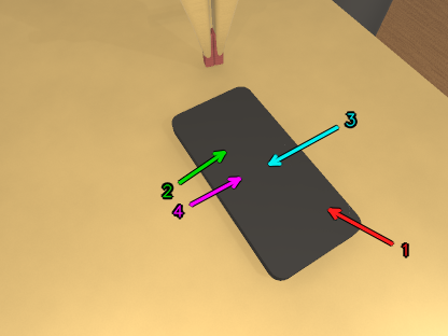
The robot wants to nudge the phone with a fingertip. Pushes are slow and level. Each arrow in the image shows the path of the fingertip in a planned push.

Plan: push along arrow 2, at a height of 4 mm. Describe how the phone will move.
It slides, and turns clockwise by about 20° (seen from above).
